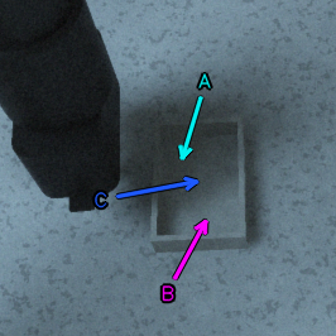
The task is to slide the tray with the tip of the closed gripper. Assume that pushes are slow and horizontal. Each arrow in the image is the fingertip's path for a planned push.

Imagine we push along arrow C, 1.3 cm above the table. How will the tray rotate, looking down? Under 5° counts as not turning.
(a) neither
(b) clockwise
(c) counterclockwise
a
